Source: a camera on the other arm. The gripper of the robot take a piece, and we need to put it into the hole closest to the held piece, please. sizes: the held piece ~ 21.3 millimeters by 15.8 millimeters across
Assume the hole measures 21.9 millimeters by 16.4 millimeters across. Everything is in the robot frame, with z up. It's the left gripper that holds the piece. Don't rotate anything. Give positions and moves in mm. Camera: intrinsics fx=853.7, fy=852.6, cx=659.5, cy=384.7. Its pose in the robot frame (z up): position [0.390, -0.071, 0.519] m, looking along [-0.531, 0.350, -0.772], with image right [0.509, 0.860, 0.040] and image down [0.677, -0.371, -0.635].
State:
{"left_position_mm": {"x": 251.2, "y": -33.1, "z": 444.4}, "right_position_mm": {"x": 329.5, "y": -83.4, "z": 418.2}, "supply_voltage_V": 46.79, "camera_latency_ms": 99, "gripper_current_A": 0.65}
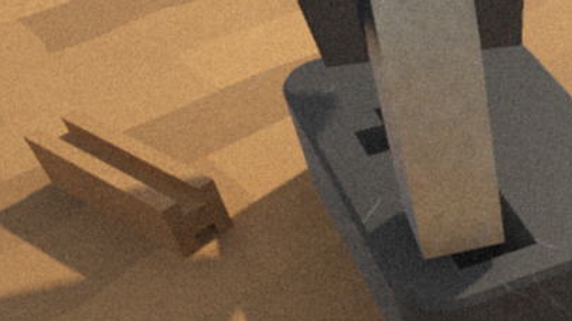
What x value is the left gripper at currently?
251.2 mm

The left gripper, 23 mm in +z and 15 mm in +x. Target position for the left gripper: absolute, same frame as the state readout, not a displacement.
{"x": 266.2, "y": -33.1, "z": 467.4}

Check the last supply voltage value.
46.79 V
